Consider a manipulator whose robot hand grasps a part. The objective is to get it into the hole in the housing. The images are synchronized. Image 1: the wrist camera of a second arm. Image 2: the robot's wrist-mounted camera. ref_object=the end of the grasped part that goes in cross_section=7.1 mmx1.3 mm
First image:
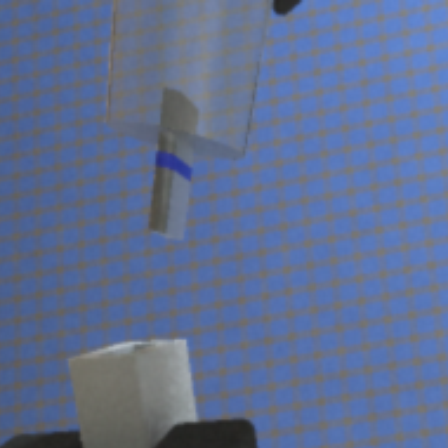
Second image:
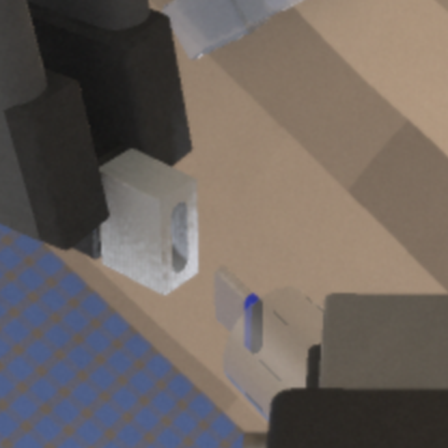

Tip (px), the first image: (166, 235)
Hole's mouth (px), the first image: (130, 348)
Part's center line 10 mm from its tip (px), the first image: (182, 98)
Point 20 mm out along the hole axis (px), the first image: (87, 73)
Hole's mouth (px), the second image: (179, 237)
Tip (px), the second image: (220, 292)
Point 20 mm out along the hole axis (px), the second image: (347, 320)
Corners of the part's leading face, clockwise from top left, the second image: (213, 269), (225, 262), (226, 313), (214, 320)
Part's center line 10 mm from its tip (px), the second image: (287, 356)
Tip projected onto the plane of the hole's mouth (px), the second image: (151, 257)
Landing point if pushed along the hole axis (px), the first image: (181, 346)
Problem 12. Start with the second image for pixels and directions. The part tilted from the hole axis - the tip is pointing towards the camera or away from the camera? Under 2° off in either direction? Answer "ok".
Away
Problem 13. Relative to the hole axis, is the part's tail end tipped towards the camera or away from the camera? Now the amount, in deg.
Towards, 4°
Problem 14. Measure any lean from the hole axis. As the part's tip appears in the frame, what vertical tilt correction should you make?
Tip tilted down
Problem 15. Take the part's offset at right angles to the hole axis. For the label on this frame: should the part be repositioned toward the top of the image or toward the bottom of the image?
Top
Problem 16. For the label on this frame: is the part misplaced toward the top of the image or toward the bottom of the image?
Bottom
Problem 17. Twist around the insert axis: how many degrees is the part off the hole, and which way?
7°, counterclockwise
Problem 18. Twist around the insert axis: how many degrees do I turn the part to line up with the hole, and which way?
7°, clockwise
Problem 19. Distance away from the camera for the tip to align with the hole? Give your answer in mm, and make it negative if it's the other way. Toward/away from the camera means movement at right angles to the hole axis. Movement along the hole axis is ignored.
3.1
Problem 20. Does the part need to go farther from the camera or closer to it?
Farther from the camera, by 3.1 mm.
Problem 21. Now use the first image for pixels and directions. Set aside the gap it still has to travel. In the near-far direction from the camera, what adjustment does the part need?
Move it farther from the camera.
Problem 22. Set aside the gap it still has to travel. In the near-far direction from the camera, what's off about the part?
It's too near the camera.
